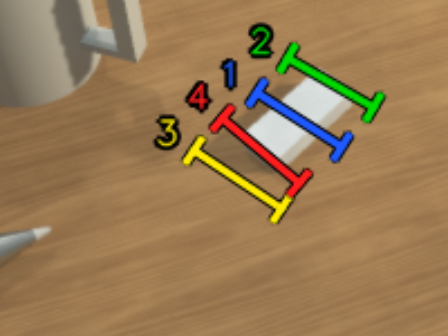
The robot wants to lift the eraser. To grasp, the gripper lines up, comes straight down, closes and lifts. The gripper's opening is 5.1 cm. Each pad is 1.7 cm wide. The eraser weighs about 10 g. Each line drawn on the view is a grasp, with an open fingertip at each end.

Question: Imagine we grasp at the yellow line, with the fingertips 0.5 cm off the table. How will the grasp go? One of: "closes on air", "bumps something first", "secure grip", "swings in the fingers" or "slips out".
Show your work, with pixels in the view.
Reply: Open fingertips: (194, 150) and (281, 208)
Way in: clear.
Between the pads: nothing. They close 0.8 cm to the side of it.
Answer: closes on air
